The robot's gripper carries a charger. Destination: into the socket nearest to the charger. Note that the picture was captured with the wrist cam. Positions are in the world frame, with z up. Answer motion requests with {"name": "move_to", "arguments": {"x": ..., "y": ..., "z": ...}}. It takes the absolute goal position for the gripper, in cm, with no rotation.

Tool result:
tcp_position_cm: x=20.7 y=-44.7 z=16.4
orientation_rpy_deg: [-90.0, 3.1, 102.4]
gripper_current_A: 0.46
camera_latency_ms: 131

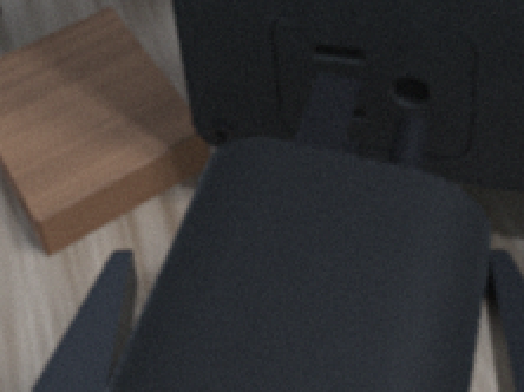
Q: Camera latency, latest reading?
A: 131 ms
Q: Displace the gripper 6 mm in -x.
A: {"name": "move_to", "arguments": {"x": 20.1, "y": -44.7, "z": 16.4}}
